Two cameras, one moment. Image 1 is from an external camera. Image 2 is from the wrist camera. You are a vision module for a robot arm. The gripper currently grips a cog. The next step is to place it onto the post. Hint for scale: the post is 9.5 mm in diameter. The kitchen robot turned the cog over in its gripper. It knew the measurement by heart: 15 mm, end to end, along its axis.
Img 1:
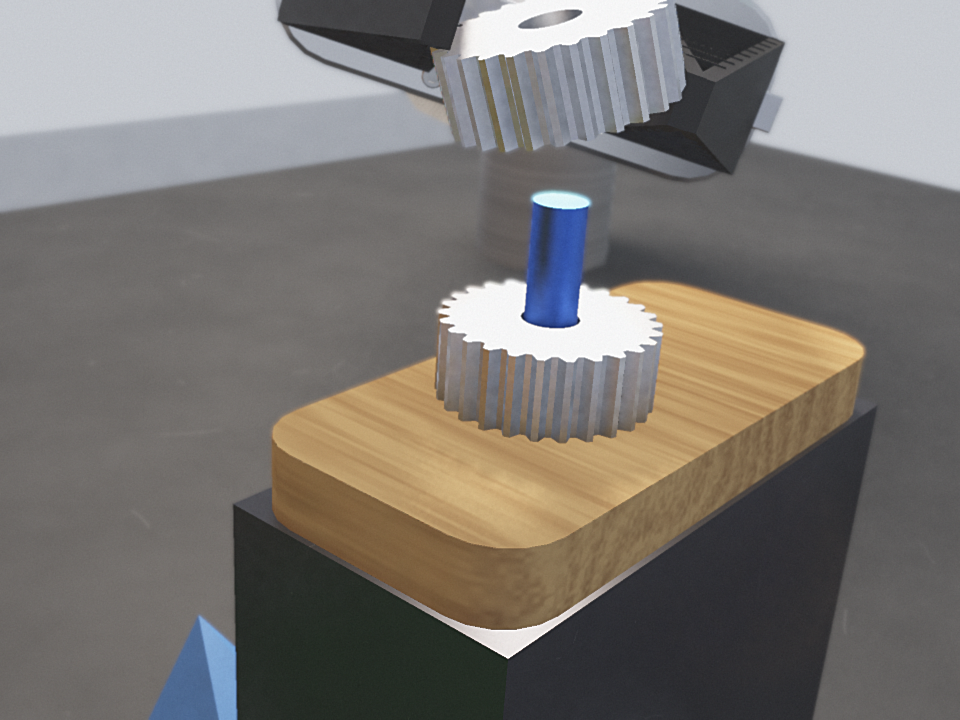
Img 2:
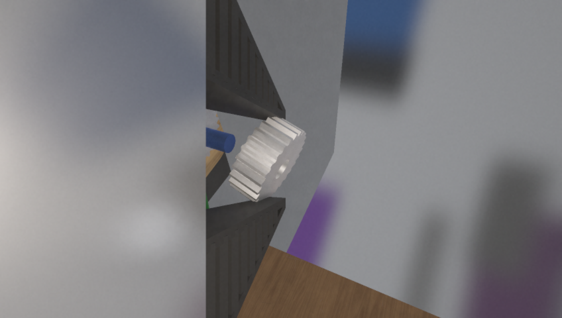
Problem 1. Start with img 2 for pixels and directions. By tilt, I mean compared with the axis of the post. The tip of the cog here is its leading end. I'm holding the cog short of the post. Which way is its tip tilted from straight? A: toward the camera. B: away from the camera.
A
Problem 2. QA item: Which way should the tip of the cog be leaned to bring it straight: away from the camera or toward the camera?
The tip should be leaned 6° away from the camera.
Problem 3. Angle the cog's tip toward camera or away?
away
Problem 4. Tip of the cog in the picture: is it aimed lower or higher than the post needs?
higher
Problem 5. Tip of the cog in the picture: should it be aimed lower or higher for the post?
lower
